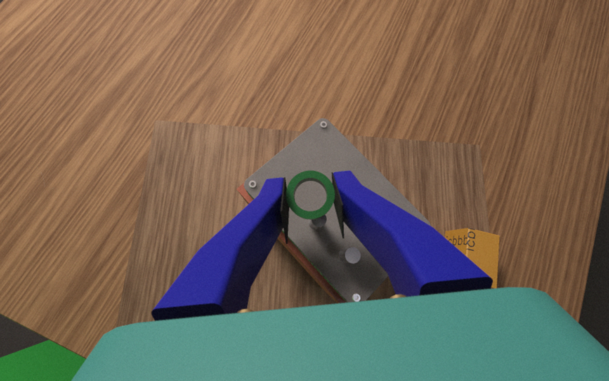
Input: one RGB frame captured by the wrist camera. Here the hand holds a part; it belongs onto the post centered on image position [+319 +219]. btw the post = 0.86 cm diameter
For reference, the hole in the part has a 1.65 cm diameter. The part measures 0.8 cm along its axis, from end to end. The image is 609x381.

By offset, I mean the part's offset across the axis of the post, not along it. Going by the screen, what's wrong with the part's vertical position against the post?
It's high
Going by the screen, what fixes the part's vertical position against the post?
Bring it lower
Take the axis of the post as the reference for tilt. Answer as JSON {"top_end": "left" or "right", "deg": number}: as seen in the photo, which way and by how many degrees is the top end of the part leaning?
{"top_end": "left", "deg": 6}
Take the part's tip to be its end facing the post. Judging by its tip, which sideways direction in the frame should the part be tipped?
Left
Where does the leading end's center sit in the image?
(310, 196)
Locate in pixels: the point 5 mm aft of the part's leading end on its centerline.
(310, 195)
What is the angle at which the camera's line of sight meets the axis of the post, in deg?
10
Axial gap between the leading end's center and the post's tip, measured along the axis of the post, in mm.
Hard to tell when looking along the axis: about 7 to 22 mm. A look from the side would help.
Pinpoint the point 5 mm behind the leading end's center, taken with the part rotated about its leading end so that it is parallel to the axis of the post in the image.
(311, 194)
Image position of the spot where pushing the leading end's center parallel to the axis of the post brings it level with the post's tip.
(308, 201)
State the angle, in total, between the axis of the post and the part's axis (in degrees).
8
